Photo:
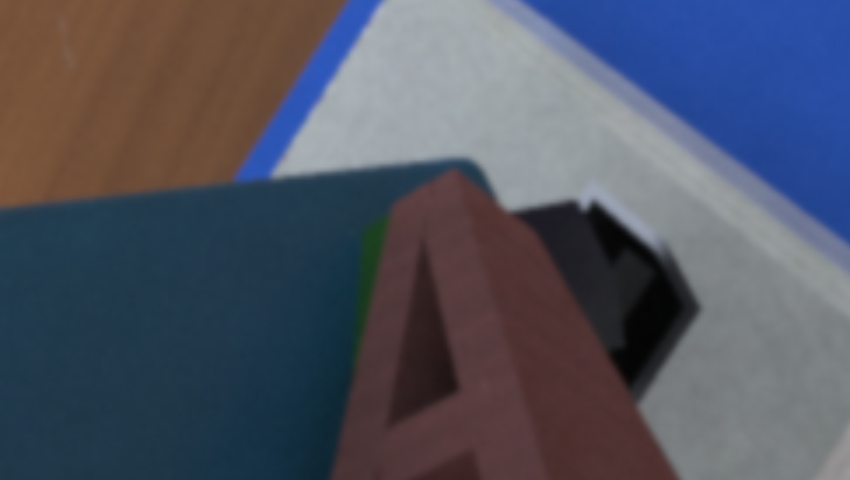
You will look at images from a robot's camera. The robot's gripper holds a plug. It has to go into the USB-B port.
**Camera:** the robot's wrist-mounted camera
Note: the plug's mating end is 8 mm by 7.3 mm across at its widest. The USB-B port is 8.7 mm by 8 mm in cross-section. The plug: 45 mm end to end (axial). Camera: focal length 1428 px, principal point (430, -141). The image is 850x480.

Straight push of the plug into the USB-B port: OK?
Not yet. Tilt the plug's rear end 12.5° toward the top of the picture and 4.1° to the far side, pivoting on its leading end. Twist it 28.9° counterclockwise, as seen from its rear end. Then push it straight in.
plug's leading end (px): (550, 297)
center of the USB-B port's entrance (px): (601, 307)
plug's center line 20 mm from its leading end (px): (320, 367)
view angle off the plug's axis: 29.0°
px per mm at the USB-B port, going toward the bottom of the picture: 19.0
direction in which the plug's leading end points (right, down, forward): [0.53, 0.12, 0.84]
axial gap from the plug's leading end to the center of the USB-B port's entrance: 5.4 mm
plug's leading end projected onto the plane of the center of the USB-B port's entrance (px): (600, 307)
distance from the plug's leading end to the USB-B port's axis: 0.1 mm
